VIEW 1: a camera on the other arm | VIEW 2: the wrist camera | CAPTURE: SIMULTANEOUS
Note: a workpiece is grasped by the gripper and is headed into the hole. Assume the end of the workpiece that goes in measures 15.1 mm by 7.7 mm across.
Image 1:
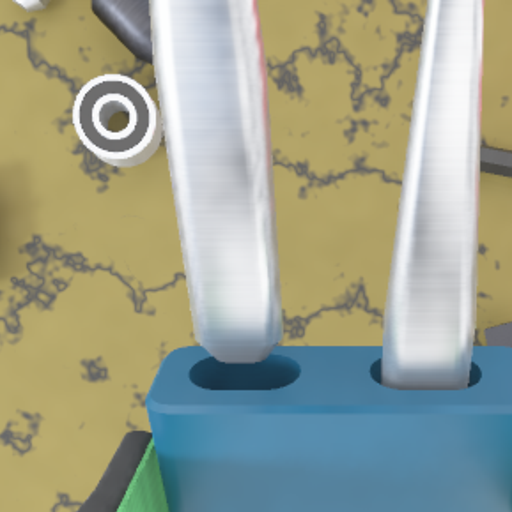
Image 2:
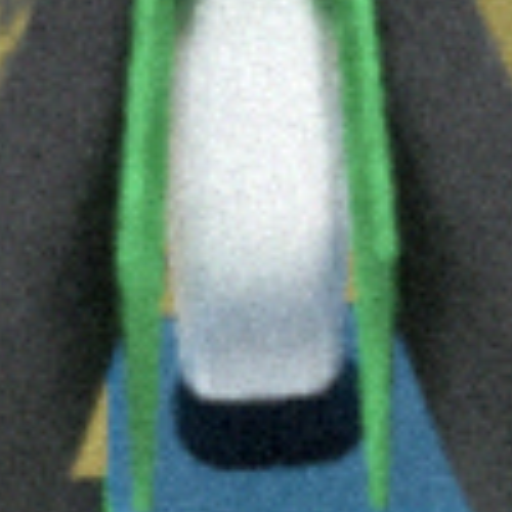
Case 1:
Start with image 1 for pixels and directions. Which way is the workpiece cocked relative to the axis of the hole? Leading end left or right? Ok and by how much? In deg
0.0°

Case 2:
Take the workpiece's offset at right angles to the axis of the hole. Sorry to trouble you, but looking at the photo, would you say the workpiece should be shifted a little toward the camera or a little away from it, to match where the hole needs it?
toward

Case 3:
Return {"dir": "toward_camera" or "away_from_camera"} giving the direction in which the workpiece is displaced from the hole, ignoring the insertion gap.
{"dir": "away_from_camera"}

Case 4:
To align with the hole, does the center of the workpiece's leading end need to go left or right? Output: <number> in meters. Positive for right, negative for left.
0.000
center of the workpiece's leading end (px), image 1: [241, 355]
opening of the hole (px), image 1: [245, 371]
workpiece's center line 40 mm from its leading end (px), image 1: [214, 105]
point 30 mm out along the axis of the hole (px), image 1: [226, 195]
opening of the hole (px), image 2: [272, 405]
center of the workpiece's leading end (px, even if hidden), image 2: [261, 371]
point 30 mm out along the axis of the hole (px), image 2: [271, 280]
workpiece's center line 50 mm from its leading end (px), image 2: [257, 128]
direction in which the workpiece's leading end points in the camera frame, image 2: [0.01, 0.60, 0.80]
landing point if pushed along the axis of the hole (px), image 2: [261, 377]
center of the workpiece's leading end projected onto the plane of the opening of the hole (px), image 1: [242, 363]
